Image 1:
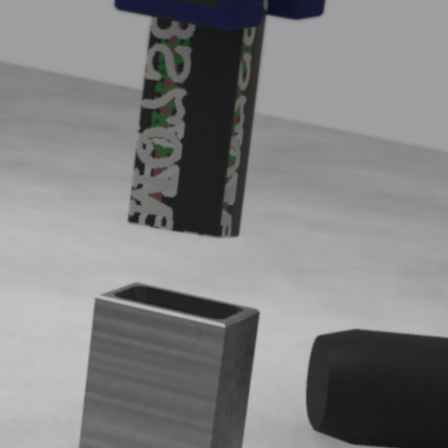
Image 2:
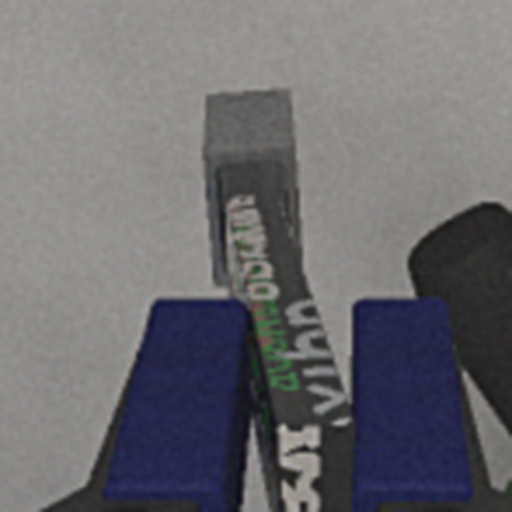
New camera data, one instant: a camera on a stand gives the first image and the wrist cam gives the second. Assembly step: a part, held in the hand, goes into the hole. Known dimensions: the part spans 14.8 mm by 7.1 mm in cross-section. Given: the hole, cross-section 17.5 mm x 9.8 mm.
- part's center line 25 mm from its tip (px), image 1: (204, 54)
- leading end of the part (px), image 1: (183, 230)
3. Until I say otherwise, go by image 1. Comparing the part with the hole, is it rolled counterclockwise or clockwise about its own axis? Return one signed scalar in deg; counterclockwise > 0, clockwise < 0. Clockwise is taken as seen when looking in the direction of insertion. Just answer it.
-3
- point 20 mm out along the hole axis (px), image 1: (195, 165)
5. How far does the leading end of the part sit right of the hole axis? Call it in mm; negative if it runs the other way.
-0.6
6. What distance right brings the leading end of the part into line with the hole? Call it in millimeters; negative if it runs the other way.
0.6
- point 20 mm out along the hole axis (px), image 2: (255, 287)
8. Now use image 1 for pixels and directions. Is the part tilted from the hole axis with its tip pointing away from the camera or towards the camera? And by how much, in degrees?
towards, 6 degrees
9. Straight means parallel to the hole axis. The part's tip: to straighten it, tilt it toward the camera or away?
Away, by 6°.
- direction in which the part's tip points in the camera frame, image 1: [-0.12, 0.99, 0.10]
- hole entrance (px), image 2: (254, 219)
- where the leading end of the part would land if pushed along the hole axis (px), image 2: (253, 215)
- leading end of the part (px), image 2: (253, 249)
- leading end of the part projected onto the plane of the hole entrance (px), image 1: (174, 301)
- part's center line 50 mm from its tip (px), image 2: (306, 452)
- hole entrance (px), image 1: (178, 302)
